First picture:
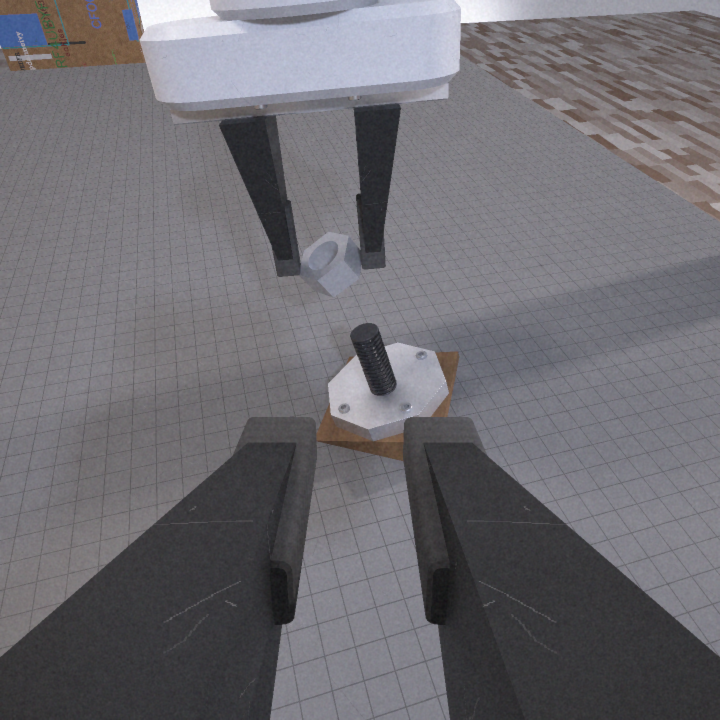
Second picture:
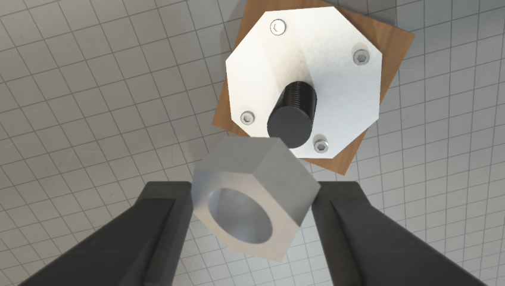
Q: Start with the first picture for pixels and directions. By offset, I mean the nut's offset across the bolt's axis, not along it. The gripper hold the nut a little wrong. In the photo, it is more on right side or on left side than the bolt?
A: Left side
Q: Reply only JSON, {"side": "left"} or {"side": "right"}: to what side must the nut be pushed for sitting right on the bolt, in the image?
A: {"side": "right"}
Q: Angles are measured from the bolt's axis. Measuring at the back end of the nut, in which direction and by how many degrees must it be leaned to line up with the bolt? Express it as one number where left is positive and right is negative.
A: -18°
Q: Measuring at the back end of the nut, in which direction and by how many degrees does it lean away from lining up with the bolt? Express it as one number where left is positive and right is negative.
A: +18°
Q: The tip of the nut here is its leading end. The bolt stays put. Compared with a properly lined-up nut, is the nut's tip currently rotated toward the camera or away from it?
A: The tip is rotated 11° away from the camera.
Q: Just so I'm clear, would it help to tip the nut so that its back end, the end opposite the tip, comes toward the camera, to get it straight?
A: No
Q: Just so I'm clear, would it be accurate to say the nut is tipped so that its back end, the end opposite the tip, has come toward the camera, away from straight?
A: Yes
